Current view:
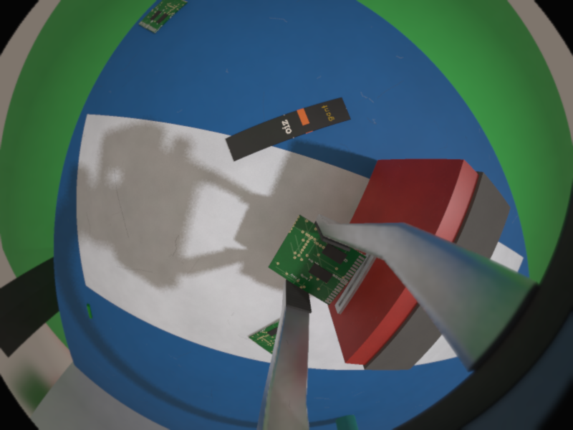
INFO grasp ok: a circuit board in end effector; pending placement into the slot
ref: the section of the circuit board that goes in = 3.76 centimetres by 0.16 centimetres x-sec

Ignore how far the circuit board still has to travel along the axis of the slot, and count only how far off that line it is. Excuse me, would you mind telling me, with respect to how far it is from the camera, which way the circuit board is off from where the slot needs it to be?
Too far from the camera

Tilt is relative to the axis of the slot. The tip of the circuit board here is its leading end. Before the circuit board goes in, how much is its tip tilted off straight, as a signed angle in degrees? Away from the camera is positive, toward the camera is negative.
-13°

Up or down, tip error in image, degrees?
Down 12°

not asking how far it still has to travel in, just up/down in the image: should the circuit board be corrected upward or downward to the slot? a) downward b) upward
b

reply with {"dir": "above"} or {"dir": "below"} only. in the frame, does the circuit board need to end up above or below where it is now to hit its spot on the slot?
{"dir": "above"}

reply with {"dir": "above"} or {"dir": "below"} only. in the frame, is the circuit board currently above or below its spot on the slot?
{"dir": "below"}
